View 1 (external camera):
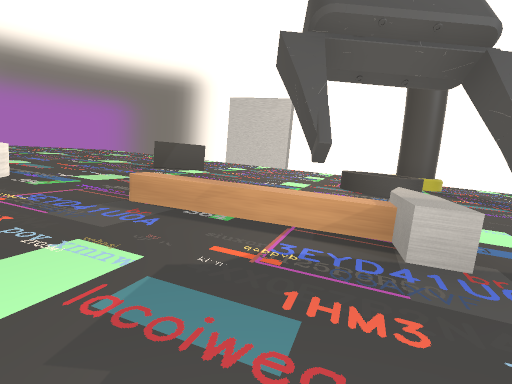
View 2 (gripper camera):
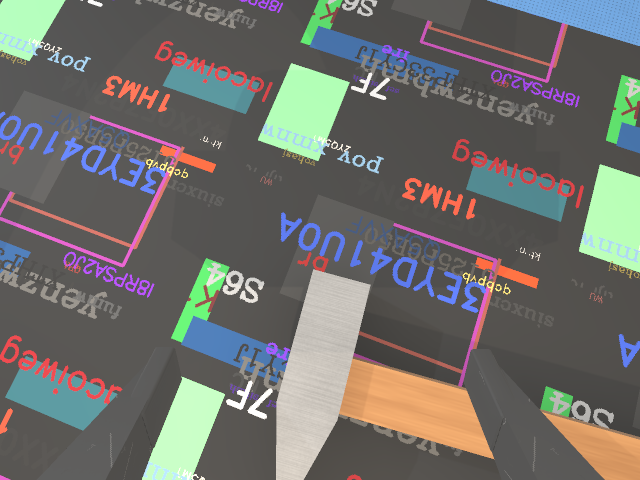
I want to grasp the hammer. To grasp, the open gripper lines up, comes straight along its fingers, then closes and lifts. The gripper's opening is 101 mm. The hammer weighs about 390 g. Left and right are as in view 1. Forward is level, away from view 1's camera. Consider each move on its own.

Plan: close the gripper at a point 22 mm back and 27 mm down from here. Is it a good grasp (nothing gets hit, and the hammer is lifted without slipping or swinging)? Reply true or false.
true

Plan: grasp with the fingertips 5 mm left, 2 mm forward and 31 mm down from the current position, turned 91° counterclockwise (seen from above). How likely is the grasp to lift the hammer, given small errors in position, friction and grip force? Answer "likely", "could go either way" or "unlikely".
likely

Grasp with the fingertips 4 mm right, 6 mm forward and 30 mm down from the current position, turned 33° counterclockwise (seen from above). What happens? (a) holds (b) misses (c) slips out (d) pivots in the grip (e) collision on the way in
c

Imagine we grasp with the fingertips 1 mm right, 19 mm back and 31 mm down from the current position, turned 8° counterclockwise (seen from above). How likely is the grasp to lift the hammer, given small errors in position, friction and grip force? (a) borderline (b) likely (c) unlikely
b

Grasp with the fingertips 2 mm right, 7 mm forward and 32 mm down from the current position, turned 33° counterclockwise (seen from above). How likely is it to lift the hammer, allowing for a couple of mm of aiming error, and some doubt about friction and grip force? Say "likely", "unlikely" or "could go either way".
unlikely

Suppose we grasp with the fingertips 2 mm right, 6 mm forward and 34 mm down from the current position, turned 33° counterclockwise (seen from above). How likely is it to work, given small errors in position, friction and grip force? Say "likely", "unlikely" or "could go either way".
unlikely

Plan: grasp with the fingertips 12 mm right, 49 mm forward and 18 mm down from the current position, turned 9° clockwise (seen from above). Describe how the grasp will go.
It swings in the fingers, since they grip too far from its center of mass.

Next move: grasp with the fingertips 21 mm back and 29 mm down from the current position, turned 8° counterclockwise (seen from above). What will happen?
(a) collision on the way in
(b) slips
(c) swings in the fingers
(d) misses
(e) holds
e

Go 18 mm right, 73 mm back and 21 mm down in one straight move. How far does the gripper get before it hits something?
All the way

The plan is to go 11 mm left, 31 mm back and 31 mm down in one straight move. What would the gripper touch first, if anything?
Nothing
